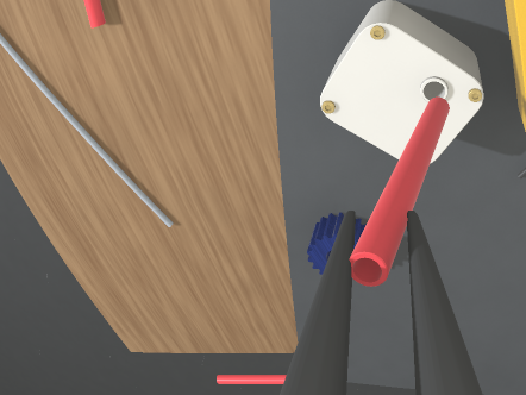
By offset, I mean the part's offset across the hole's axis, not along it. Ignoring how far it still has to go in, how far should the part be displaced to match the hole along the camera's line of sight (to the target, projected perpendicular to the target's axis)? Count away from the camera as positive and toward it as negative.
+1.7 mm
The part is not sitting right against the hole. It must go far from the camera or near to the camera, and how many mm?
Far from the camera, by 1.7 mm.
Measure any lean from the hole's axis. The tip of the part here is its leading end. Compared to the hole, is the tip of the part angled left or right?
Right.
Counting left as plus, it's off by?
-1.5 mm
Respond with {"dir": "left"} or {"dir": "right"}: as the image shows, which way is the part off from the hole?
{"dir": "right"}
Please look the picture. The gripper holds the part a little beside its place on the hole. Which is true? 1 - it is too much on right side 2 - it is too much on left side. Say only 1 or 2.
1
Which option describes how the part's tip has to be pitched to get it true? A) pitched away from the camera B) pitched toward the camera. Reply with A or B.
B
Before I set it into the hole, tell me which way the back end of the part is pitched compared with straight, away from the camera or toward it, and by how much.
Toward the camera by 8°
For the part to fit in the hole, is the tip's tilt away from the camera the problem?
Yes
